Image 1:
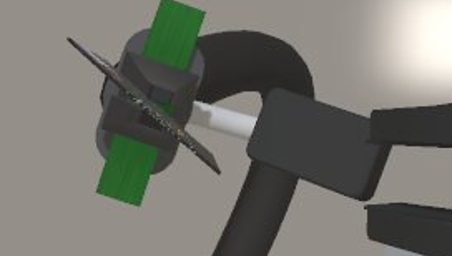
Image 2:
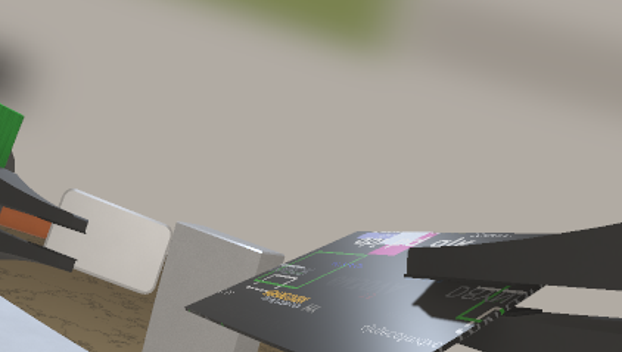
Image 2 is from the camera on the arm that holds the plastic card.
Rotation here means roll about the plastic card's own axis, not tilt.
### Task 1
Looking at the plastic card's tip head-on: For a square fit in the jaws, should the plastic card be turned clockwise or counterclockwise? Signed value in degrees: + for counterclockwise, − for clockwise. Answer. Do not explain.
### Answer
22
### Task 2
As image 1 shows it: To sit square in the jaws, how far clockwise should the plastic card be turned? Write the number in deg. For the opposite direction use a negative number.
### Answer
-22
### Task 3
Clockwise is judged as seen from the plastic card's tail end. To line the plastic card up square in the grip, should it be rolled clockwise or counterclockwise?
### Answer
Clockwise
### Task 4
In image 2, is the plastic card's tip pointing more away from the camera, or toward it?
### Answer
Away
